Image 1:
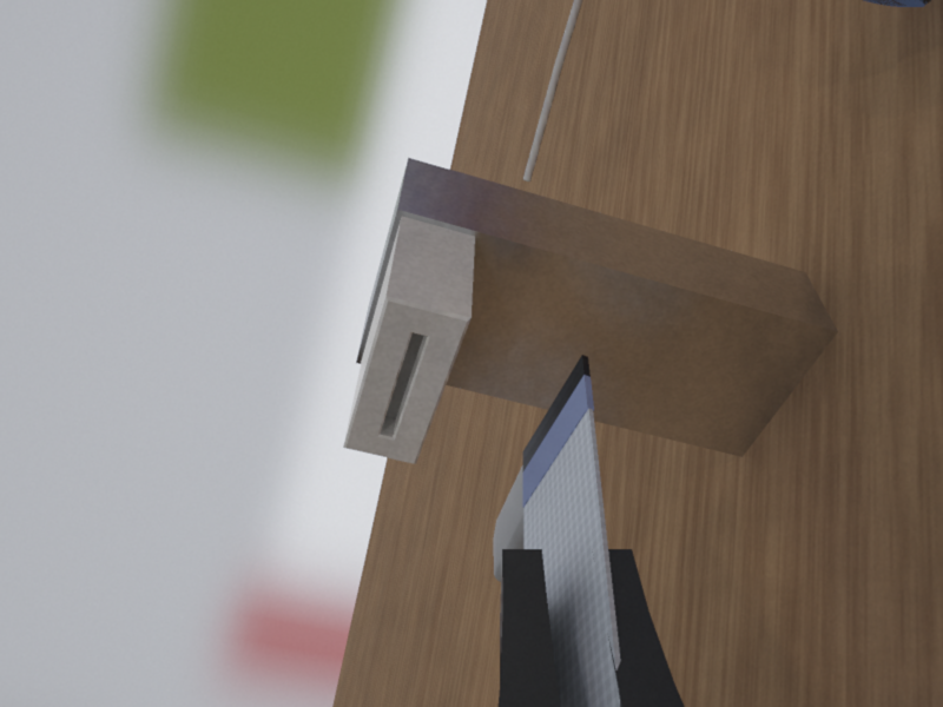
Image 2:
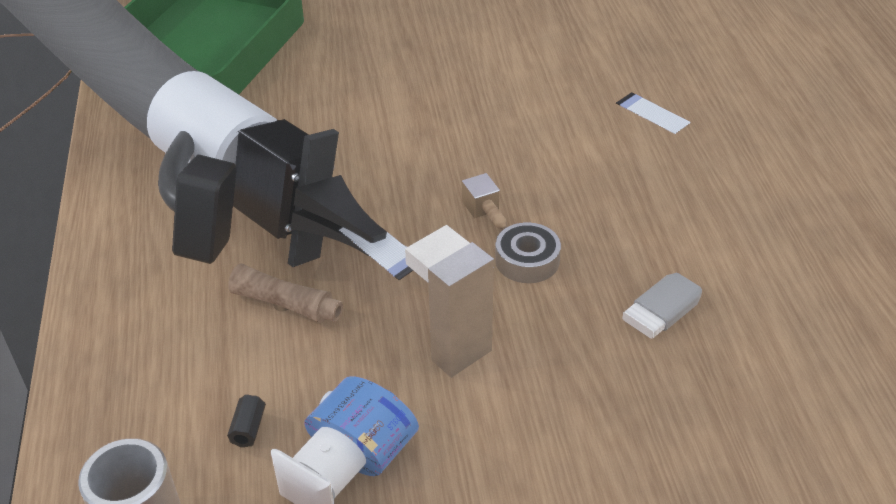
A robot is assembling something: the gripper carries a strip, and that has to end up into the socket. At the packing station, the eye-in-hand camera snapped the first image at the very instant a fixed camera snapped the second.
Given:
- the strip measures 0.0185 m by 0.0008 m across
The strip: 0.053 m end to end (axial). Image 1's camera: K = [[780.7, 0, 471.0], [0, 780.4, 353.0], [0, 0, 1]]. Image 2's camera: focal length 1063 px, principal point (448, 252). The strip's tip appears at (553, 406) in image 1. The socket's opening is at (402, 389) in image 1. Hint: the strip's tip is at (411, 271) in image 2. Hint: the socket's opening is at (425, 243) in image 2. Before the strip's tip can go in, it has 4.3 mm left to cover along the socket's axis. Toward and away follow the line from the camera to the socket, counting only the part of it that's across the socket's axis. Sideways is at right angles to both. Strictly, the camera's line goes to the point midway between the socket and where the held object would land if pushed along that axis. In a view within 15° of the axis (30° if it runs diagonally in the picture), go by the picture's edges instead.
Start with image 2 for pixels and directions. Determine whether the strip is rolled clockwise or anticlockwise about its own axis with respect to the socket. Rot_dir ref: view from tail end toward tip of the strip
Clockwise
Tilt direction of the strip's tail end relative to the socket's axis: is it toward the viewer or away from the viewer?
Toward
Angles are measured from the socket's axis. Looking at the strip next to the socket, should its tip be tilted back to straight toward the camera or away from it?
Its tip should be tilted back toward the camera.
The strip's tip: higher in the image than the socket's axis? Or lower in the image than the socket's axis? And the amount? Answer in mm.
16.4 mm lower
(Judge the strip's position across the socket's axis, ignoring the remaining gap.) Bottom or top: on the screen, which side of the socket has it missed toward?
bottom
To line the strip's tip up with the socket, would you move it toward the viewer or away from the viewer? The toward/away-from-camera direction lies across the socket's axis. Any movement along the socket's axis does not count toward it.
Toward
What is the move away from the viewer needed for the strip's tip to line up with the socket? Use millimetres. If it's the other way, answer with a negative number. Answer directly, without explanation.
-12.3
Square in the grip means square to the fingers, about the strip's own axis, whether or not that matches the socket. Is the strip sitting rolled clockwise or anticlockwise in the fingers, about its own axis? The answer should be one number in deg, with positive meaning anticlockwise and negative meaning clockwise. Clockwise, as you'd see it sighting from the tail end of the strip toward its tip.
-21
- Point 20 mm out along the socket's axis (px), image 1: (385, 503)
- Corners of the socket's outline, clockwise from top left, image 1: (412, 334), (427, 337), (392, 438), (379, 435)
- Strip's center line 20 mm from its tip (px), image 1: (559, 525)
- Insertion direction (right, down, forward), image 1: [0.03, -0.63, 0.77]
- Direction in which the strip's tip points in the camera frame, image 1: [0.05, -0.61, 0.79]
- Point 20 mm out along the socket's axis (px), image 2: (402, 225)
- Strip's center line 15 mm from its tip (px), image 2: (394, 256)
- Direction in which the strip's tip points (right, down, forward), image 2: [0.67, 0.53, -0.53]
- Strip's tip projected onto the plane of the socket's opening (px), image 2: (416, 275)
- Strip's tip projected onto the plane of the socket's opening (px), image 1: (552, 384)
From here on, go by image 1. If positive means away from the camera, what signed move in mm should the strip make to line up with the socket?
+1.8 mm
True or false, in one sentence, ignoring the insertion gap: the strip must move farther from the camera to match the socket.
True, it must move farther from the camera.
